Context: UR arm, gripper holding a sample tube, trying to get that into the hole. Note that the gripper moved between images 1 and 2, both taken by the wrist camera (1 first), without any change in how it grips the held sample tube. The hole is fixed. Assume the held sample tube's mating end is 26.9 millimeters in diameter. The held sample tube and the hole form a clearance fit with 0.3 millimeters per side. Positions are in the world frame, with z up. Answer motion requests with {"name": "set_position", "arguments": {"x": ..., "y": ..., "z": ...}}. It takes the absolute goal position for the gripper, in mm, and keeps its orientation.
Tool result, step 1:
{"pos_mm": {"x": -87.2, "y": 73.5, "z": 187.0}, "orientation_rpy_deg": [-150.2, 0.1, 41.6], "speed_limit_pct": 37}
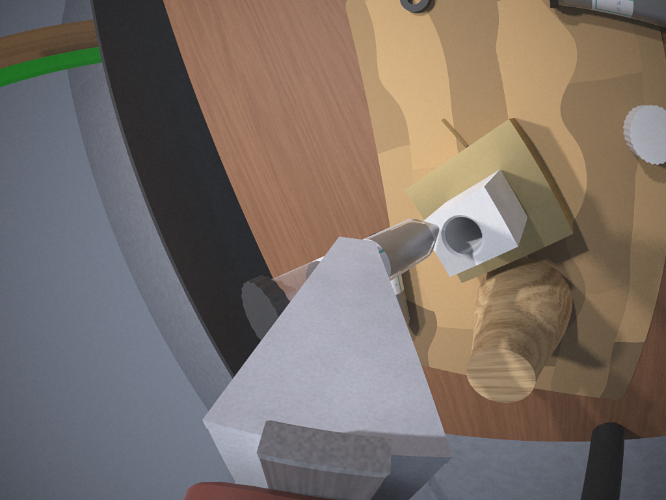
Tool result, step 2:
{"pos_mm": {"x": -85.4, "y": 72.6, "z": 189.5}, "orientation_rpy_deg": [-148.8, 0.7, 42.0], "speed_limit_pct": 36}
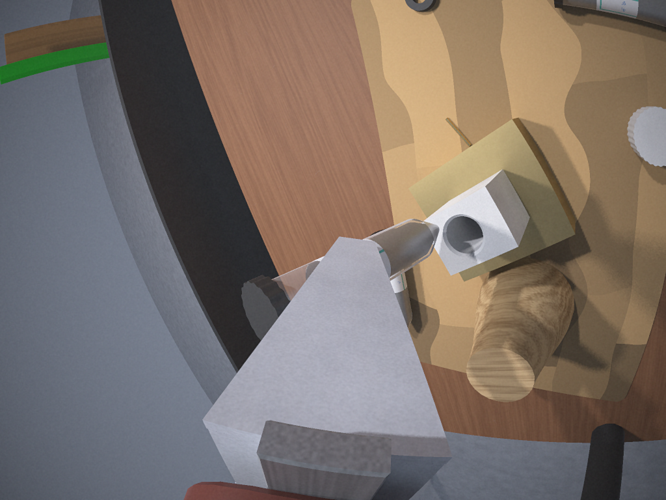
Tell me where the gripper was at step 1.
{"x": -87.2, "y": 73.5, "z": 187.0}
